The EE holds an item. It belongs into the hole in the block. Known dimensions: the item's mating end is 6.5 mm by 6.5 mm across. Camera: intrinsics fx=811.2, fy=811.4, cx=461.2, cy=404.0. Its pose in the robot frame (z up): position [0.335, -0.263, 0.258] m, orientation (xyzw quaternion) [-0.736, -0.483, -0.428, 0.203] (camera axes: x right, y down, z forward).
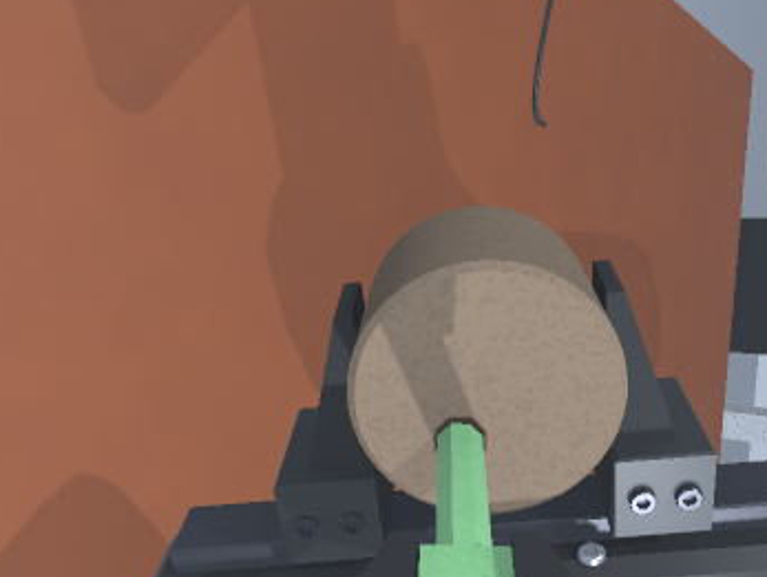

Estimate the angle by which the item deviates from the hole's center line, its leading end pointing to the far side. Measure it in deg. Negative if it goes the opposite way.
0
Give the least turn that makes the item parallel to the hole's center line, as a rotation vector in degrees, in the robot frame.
[0, 0, 0]
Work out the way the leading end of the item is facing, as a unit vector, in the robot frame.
[0.00, 0.83, -0.56]
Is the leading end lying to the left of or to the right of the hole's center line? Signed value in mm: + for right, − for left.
0
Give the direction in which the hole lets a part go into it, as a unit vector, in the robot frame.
[0.00, 0.83, -0.56]
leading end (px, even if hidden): (459, 442)
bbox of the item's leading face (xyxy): [440, 425, 479, 459]
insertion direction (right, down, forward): [-0.01, -0.44, 0.90]
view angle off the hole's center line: 29°
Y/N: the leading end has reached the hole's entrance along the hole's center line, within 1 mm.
yes
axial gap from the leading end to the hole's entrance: 0 mm
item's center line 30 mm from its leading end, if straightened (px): (463, 567)
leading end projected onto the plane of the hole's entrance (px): (459, 441)
